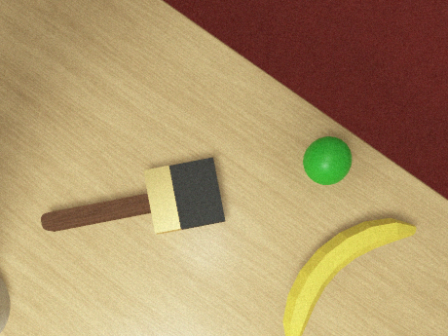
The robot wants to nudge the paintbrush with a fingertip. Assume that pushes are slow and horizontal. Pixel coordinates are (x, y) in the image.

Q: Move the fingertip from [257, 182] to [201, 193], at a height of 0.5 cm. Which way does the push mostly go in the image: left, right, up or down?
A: left

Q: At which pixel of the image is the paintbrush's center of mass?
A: [154, 202]

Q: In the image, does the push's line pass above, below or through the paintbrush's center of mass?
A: Through it

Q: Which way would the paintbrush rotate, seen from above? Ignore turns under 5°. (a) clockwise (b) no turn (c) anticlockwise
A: b
